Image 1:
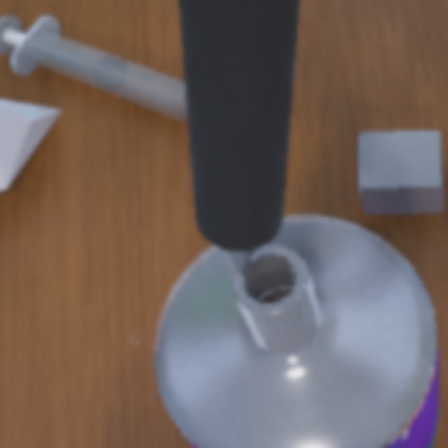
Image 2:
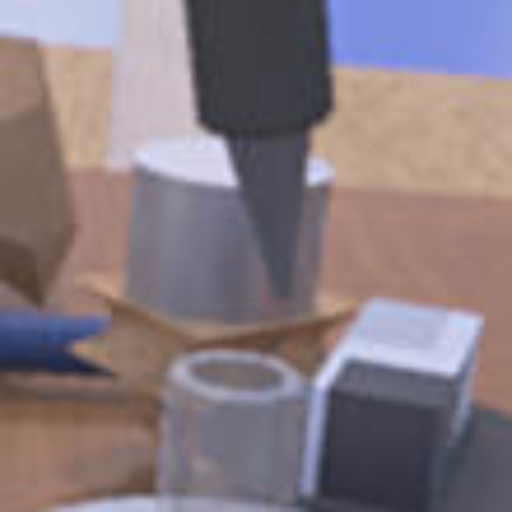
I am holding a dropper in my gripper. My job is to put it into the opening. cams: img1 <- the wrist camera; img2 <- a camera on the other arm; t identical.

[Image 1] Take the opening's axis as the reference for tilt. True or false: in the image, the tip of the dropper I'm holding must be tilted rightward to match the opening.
True
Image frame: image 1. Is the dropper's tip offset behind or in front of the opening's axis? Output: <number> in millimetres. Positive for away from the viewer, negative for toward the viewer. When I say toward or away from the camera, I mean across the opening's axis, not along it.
-0.6
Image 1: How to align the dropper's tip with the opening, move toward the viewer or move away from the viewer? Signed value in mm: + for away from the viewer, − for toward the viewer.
0.6
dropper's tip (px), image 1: (239, 269)
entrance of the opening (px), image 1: (269, 278)
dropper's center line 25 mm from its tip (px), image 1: (239, 193)
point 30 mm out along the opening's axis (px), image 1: (237, 193)
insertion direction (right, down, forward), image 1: [0.20, 0.38, 0.90]
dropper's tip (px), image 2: (283, 296)
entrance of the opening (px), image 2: (237, 374)
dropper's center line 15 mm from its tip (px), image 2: (269, 156)
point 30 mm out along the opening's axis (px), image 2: (266, 88)
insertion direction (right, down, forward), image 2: [-0.08, 0.92, 0.39]
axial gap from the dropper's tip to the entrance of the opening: 8.2 mm
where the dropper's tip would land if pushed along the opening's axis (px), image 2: (274, 370)
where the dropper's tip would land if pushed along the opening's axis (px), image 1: (248, 290)
